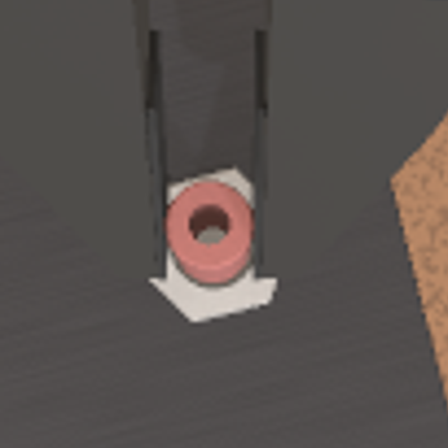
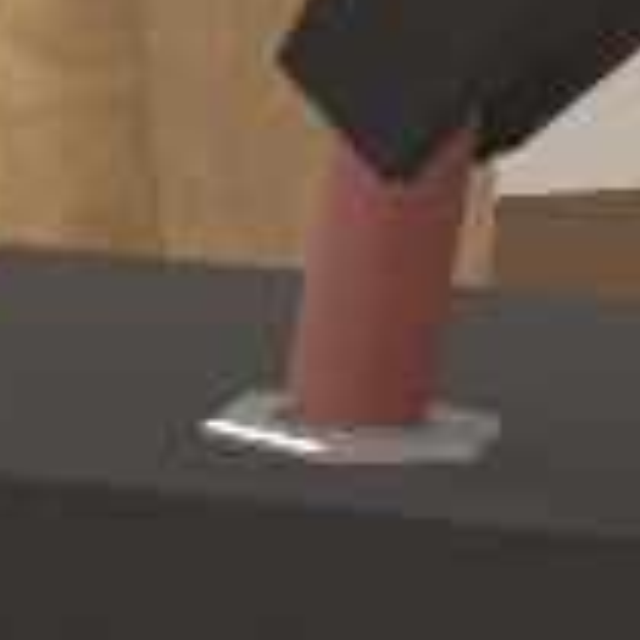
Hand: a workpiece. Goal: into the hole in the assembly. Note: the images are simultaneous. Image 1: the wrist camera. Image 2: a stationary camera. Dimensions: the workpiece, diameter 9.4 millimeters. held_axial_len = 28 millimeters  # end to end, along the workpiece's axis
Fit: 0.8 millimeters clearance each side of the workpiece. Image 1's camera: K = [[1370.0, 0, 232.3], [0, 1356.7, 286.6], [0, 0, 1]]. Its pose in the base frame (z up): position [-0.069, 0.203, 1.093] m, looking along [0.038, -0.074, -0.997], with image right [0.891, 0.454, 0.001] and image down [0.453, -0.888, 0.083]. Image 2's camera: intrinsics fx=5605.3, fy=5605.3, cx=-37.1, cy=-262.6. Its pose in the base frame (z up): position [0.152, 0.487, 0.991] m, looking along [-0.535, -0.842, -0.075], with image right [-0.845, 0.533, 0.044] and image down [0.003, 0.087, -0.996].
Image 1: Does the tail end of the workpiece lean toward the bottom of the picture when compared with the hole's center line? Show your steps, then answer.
Tip at (212, 245)
20 mm back along its center line: (210, 230)
If it were straight, that would be at (210, 255)
The difference has a component of 24.1 px toward the top of the picture
At about 8.94 px/mm, that's 24.1 / 8.94 = 2.7 mm
Its tail end leans asin(2.7 / 20) = 8° that way, so its tip points toward the bottom of the picture
So: No
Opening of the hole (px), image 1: (213, 246)
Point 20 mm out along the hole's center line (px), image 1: (211, 255)
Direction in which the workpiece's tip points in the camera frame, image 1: [0.00, 0.05, 1.00]
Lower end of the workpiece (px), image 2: (356, 407)
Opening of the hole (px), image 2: (353, 418)
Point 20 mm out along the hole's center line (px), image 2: (368, 117)
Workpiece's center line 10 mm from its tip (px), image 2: (382, 260)
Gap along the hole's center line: 0.8 mm
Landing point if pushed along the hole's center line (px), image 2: (355, 418)
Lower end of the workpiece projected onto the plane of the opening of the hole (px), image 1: (212, 245)
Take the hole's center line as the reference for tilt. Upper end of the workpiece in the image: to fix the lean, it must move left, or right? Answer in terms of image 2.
left
